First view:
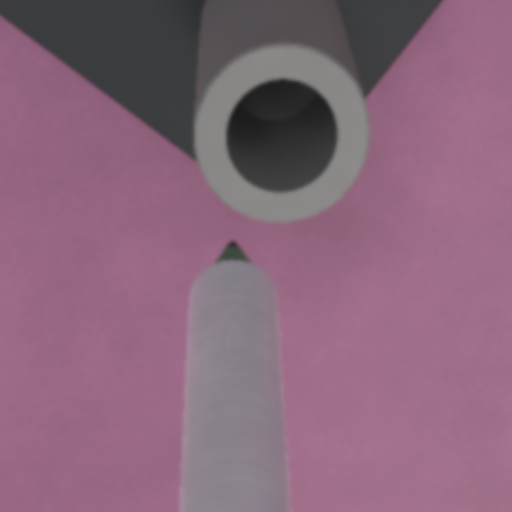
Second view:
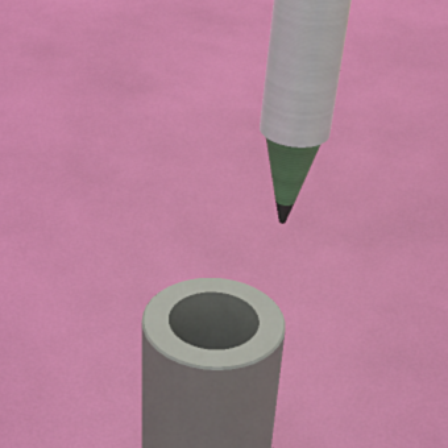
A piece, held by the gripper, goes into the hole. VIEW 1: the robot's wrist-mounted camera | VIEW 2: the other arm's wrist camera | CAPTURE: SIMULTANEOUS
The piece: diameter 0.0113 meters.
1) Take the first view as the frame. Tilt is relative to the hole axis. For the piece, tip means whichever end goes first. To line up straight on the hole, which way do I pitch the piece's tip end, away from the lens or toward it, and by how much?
Away from the lens, 3°
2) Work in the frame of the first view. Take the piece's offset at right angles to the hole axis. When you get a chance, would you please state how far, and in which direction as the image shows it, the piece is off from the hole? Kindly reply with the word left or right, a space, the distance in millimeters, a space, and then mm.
left 7.7 mm
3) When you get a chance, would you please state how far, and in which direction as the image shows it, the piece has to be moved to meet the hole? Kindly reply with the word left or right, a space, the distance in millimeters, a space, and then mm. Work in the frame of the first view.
right 7.7 mm
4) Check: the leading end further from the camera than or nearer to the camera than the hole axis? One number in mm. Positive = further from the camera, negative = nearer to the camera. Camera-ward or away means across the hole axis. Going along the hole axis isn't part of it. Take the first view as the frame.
+8.3
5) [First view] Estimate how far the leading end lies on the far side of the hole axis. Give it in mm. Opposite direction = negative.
+8.3
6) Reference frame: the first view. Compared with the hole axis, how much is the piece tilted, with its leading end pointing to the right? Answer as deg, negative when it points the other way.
0
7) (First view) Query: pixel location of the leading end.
(232, 244)
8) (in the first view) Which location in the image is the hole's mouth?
(281, 137)
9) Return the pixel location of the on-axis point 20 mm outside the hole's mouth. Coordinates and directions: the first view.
(286, 183)
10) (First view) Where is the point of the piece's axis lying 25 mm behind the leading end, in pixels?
(233, 331)
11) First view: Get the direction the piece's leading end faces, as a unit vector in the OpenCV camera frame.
[0.01, -0.64, 0.77]
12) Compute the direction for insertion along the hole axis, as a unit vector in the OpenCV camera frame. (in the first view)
[0.01, -0.59, 0.81]
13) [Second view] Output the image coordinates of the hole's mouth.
(213, 320)
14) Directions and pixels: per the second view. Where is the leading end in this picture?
(282, 222)
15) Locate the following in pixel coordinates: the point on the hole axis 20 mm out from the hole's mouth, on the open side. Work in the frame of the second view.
(219, 226)
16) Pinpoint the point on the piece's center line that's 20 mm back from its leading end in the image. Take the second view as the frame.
(297, 112)
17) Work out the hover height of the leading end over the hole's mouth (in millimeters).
18.8 mm
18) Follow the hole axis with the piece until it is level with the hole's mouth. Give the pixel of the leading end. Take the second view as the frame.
(272, 308)
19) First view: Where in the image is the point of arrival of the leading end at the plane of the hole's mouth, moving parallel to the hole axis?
(232, 197)
